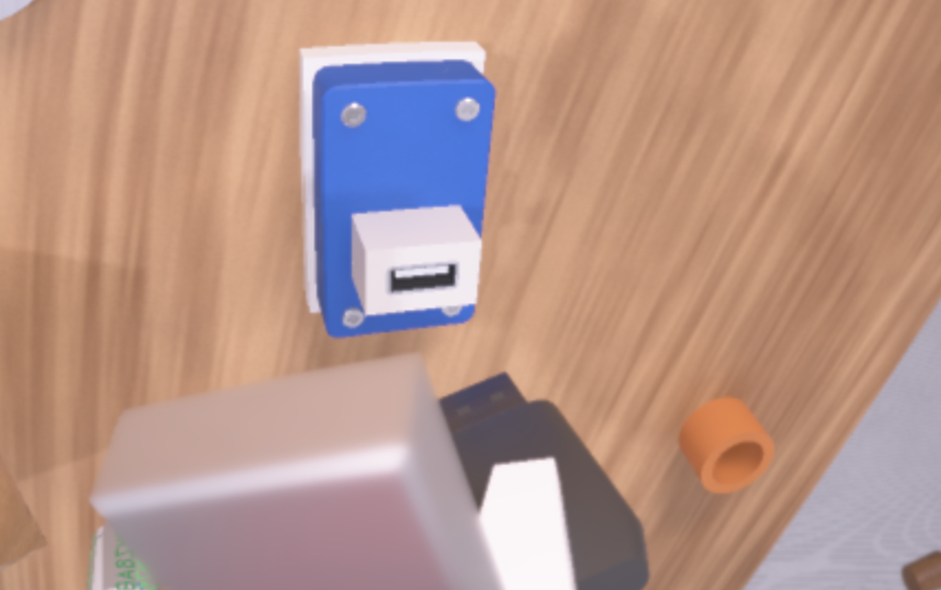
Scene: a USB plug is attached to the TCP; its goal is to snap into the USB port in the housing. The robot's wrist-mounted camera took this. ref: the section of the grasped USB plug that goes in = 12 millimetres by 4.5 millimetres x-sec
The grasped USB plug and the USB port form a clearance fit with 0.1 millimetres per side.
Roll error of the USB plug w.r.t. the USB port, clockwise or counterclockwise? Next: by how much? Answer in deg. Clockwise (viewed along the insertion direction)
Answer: Counterclockwise, 17.7°
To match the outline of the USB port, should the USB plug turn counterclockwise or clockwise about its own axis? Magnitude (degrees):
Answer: Clockwise, 17.7°
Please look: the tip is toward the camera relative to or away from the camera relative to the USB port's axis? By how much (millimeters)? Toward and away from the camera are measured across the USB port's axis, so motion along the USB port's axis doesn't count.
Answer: 0 mm
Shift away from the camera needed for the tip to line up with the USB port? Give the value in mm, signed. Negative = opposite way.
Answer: 0
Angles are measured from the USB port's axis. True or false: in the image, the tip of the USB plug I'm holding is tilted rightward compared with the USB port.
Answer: False
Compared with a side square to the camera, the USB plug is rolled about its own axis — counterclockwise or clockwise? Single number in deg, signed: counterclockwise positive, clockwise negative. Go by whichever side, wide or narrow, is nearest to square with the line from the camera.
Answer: -10.6
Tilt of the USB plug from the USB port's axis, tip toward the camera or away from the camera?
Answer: Away
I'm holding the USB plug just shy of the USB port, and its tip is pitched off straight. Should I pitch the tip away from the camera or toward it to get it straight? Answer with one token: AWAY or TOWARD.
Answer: TOWARD
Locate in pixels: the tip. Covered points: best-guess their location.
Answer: x=473, y=396
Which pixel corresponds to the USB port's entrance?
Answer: x=422, y=277
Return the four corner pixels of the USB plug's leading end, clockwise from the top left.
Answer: x=432, y=400, x=506, y=369, x=513, y=393, x=440, y=423
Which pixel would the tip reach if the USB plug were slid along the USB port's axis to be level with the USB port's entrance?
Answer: x=418, y=278
